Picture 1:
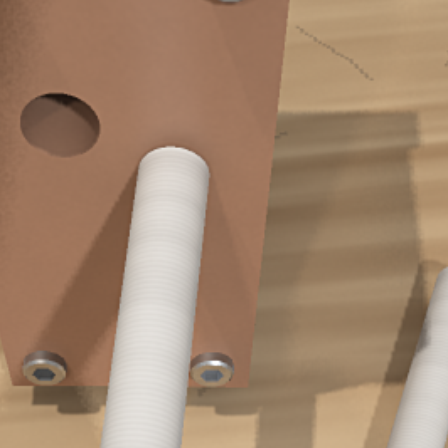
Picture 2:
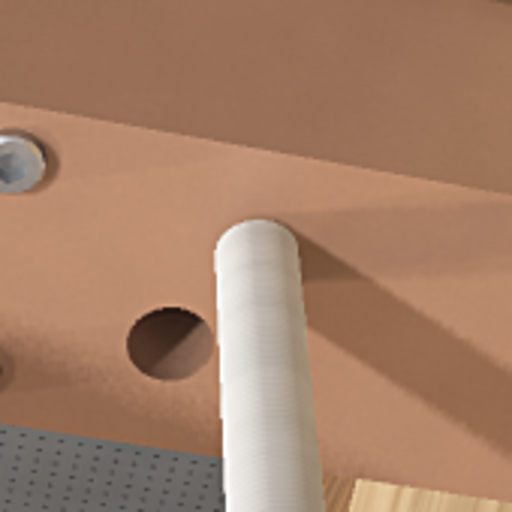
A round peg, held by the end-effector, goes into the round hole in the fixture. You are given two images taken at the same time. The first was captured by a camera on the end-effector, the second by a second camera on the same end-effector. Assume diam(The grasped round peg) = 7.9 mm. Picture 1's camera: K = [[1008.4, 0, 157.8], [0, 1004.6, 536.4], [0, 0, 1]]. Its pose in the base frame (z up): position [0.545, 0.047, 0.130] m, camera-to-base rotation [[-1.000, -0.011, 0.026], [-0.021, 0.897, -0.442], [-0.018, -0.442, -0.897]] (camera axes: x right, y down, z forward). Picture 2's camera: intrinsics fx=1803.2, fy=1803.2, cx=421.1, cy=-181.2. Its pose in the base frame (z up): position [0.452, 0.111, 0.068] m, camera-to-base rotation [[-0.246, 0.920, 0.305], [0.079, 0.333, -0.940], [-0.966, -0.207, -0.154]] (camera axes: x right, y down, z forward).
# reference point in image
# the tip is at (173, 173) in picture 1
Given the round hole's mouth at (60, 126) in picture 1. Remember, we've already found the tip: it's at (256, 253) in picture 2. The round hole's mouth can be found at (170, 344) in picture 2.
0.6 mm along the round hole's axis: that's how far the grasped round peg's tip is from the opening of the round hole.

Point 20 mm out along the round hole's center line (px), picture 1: (46, 273)
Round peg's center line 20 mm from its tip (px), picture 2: (267, 402)
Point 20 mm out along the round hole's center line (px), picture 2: (158, 483)
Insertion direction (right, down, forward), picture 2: [-0.08, -0.33, 0.94]
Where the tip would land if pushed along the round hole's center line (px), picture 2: (256, 250)
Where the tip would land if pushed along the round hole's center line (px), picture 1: (174, 169)
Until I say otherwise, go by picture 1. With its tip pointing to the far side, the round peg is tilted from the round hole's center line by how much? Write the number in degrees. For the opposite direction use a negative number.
-4.6
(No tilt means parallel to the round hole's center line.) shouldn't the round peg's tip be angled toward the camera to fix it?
no
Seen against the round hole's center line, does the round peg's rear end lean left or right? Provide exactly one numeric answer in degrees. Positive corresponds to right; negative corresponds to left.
-4.2
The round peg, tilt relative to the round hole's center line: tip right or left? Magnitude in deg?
4.2° right
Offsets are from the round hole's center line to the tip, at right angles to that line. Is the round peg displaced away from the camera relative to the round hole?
Yes
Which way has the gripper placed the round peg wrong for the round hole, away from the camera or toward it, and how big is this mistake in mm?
Away from the camera, 4.7 mm.
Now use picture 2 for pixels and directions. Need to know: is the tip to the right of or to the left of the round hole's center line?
Right
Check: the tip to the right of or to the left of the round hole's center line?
Right
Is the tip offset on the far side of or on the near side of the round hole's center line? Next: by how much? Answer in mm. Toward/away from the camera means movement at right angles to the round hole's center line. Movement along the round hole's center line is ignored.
10.9 mm to the near side
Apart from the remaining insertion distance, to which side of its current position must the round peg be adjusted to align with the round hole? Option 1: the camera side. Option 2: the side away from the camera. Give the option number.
2
